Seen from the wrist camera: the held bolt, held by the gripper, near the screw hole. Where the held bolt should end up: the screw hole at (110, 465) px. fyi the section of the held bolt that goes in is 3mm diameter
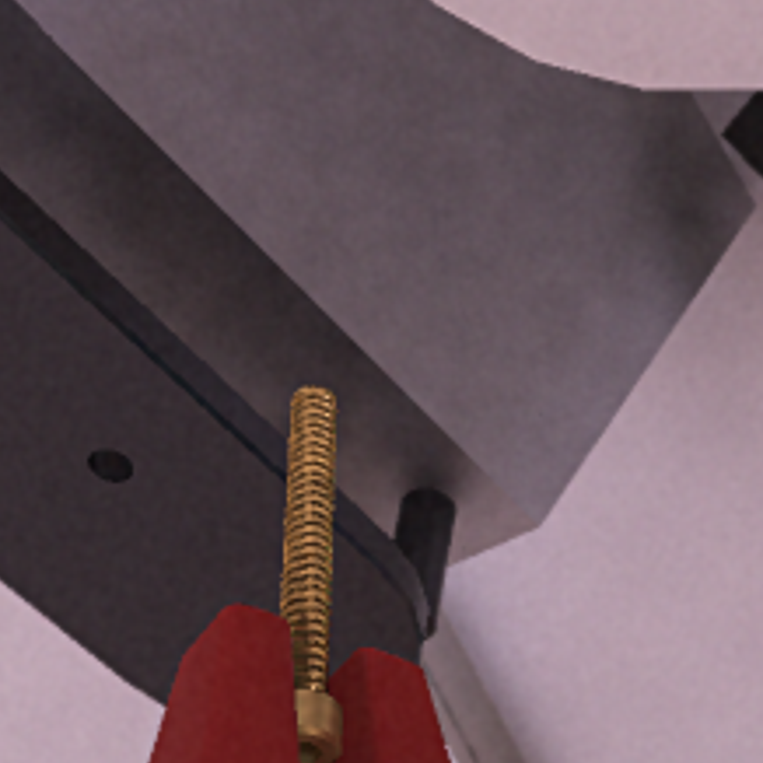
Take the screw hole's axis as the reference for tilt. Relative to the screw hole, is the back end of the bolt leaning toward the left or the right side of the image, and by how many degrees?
Toward the right side, 8.8 degrees
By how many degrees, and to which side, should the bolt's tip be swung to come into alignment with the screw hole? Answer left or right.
8.8 degrees, right
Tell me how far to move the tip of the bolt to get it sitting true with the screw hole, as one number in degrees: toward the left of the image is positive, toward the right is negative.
-8.8°
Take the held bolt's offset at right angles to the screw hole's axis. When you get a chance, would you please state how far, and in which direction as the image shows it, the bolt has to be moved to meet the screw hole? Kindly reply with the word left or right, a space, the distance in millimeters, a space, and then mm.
left 12.2 mm
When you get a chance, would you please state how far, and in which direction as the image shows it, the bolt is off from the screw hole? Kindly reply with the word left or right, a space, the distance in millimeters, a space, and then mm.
right 12.2 mm
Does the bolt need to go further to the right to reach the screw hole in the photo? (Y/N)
N
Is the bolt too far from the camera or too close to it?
Too close to the camera, by 23.1 mm.
